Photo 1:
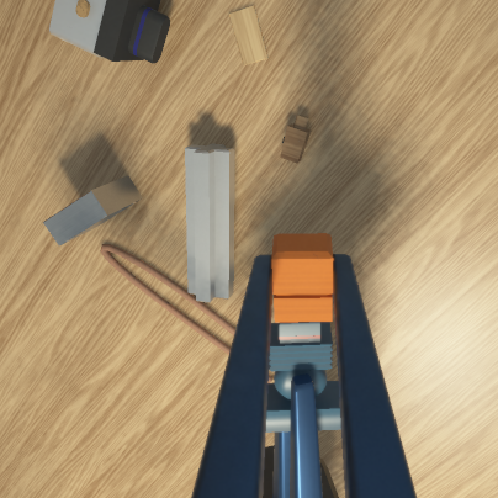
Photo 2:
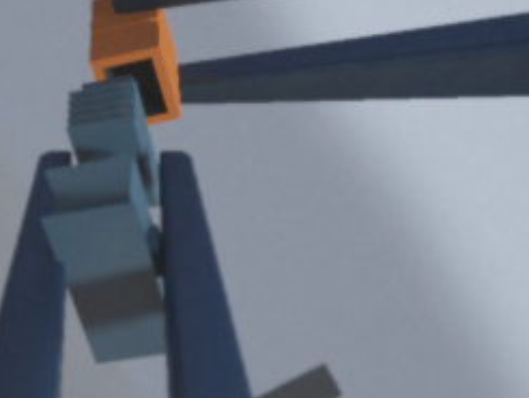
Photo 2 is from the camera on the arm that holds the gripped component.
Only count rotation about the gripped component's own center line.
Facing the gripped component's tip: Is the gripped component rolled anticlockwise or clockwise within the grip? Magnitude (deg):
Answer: 13 degrees clockwise
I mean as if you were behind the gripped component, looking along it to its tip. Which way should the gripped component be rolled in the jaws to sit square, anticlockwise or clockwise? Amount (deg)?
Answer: 13 degrees clockwise
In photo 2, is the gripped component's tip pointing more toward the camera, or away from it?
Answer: Away
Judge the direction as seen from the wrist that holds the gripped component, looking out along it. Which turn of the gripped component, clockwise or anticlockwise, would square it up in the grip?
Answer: Clockwise
